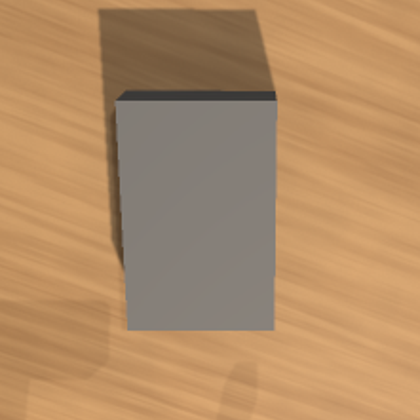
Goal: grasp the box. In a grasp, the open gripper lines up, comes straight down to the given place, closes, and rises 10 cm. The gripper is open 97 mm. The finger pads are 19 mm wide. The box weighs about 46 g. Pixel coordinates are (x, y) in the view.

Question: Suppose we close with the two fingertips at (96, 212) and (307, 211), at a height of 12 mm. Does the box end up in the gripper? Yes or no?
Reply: Yes
